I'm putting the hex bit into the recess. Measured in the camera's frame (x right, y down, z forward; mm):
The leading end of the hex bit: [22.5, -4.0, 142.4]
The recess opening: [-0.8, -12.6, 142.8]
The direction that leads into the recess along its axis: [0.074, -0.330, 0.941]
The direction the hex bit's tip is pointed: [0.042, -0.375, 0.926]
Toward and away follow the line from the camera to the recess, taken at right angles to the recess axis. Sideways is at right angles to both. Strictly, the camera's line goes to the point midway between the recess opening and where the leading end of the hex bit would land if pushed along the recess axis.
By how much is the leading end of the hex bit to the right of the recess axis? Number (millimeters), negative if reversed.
23.3

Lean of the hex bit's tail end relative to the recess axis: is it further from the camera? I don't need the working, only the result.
Yes

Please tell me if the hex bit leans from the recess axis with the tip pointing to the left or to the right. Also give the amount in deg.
Left, 2°

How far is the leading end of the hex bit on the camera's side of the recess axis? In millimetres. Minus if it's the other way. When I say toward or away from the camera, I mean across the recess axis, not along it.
-8.5
